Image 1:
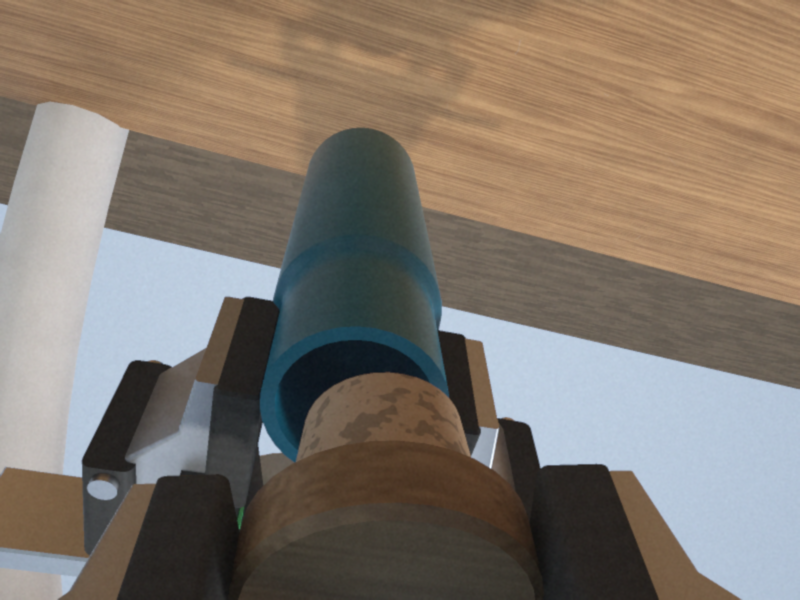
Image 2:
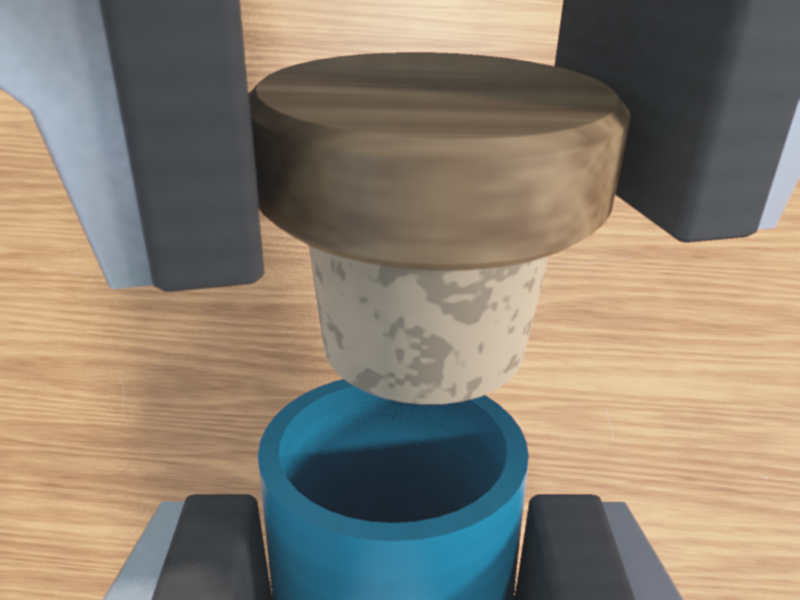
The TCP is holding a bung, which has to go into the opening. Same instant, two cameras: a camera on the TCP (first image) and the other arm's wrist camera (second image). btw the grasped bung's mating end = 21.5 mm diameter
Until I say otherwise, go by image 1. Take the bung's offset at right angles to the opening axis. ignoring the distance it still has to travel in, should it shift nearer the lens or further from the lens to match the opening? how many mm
further from the lens, 3.1 mm
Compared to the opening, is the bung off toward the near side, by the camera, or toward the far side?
Toward the near side, 3.1 mm.
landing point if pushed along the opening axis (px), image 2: (421, 419)
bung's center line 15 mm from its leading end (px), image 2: (430, 196)
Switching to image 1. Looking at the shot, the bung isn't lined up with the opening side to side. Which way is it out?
Right
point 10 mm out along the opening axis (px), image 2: (393, 353)
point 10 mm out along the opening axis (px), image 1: (353, 456)
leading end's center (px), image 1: (383, 433)
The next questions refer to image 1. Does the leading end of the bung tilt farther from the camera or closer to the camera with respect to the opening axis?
closer
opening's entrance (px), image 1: (355, 408)
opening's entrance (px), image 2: (393, 441)
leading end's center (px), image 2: (423, 340)
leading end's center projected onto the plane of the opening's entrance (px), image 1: (381, 389)
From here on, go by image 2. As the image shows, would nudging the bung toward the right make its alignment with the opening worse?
Yes
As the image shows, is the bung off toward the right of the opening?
Yes
